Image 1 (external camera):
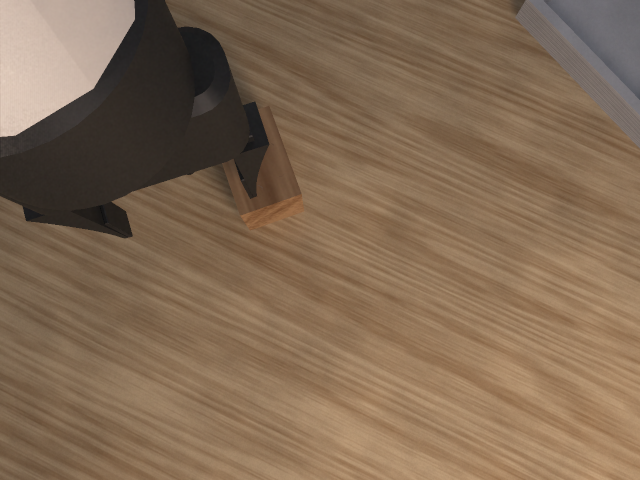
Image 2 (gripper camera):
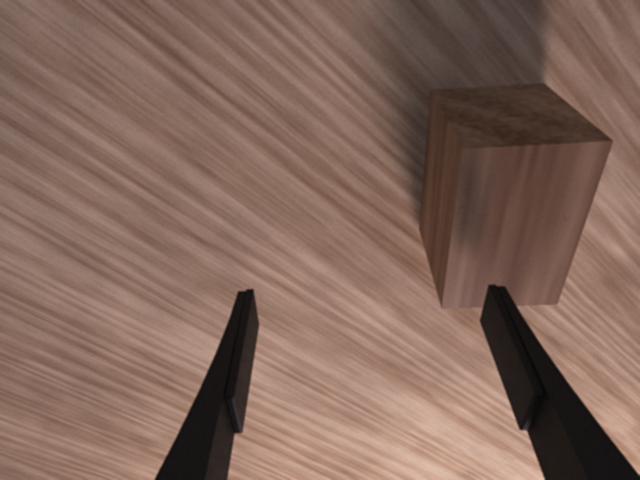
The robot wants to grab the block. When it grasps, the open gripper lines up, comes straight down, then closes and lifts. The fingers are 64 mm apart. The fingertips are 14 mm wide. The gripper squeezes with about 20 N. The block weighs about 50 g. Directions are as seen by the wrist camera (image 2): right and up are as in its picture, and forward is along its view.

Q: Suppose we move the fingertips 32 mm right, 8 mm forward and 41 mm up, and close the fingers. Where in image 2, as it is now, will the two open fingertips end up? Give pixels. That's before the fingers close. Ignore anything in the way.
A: [366, 166] and [581, 160]

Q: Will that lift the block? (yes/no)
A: yes

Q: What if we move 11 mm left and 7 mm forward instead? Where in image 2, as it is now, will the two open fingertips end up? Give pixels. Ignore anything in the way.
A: [223, 303] and [438, 299]

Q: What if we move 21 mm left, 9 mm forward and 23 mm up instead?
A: [192, 225] and [403, 220]

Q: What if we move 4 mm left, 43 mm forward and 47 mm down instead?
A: [261, 414] and [430, 412]

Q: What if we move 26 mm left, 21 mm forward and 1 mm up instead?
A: [185, 293] and [379, 290]

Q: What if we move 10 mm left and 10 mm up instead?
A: [222, 271] and [449, 266]

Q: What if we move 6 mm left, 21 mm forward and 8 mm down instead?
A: [248, 322] and [442, 319]

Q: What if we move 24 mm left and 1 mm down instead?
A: [174, 309] and [399, 305]
